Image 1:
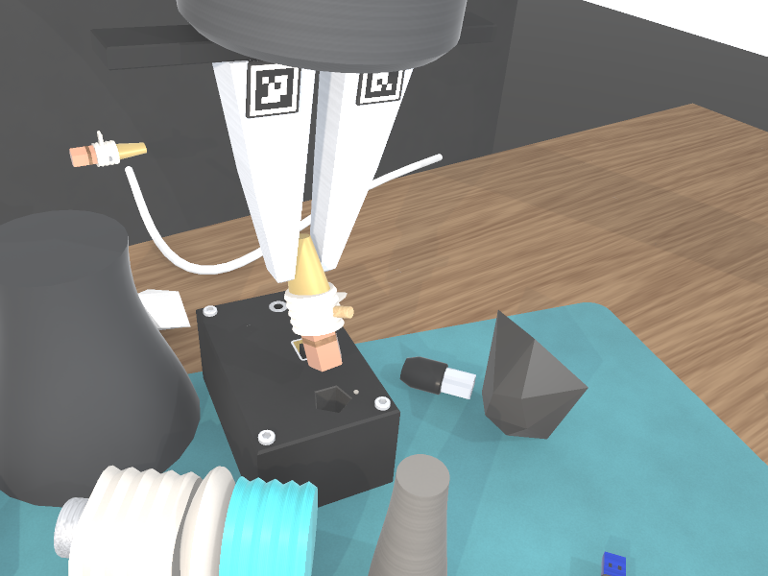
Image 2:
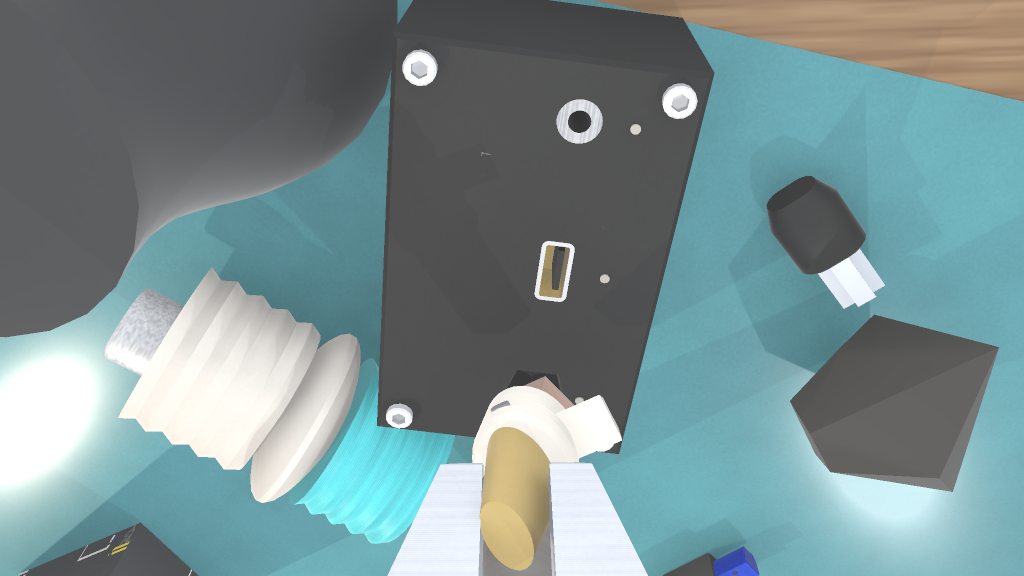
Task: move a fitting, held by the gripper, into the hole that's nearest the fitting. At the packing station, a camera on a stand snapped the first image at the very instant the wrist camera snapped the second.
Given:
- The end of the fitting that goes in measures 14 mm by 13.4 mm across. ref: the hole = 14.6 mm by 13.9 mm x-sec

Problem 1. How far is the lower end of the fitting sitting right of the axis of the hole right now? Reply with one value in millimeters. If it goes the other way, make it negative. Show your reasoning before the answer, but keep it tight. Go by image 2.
Tip at [540, 407], hole at [533, 394]
Gap along the axis ≈ 13.1 mm
Pushed straight in, it lands at [540, 370]
Its miss has a component of 6.6 px right
Scale that way ≈ 4.37 px/mm
Offset = 6.6 / 4.37 = 1.5 mm
Answer: 1.5
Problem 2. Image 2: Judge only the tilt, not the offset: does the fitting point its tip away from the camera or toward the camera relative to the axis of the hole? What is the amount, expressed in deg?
19° away
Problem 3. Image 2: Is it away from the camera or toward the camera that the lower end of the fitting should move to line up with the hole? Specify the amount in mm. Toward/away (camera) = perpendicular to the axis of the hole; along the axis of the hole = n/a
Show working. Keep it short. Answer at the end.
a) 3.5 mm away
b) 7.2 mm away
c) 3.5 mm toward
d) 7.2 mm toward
Image 2: tip at [540, 407], hole at [533, 394]
Image 1: tip at [327, 362], hole at [331, 399]
Let g be the gap along the axis, d the offset away from image 2's camera, and s the offset to the right in image 2
s ≈ 1.5 mm
In image 2 it looks 2.6 mm out along the axis: 0.63 g + 0.78 d = 2.6
In image 1 it looks 14.3 mm out along the axis: 0.72 g - 0.6 d + 0.35 s = 14.3
Solving: g = 13.1 mm, d = -7.2 mm
Answer: b
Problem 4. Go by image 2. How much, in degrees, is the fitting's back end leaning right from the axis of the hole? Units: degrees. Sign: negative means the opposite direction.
-5
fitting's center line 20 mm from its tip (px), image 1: [316, 317]
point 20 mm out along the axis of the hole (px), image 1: [333, 361]
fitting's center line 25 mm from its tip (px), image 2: [527, 456]
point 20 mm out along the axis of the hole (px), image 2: [531, 455]
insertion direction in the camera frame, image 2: [0.04, -0.52, 0.85]
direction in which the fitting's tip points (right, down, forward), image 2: [0.13, -0.21, 0.97]
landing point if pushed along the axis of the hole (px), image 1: [326, 387]
